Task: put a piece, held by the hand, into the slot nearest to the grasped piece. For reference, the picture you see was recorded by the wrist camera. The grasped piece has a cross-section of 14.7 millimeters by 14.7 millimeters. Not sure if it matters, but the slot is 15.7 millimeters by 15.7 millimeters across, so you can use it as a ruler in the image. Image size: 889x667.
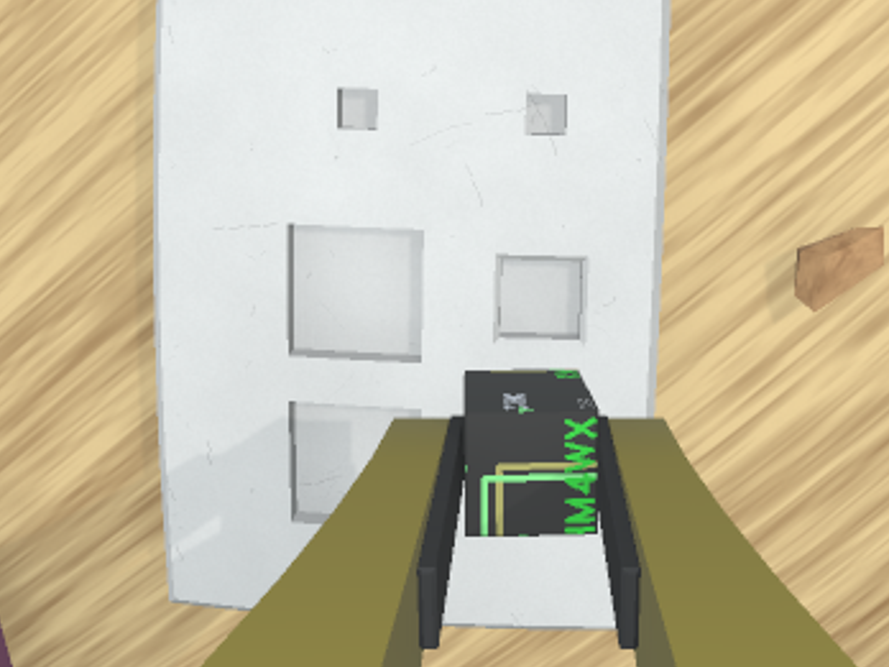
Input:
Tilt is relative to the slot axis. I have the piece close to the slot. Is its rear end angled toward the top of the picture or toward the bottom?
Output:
Top
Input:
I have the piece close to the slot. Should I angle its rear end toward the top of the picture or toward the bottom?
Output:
Bottom
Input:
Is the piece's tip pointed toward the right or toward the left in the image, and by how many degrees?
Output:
Toward the left, 3°
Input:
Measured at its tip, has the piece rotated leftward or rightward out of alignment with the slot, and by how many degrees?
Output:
Leftward, 3°
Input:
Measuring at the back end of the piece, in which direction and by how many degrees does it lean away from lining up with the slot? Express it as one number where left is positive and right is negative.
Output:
-3°
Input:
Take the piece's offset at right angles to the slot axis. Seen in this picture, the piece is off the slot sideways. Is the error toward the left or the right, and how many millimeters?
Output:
Toward the left, 3 mm
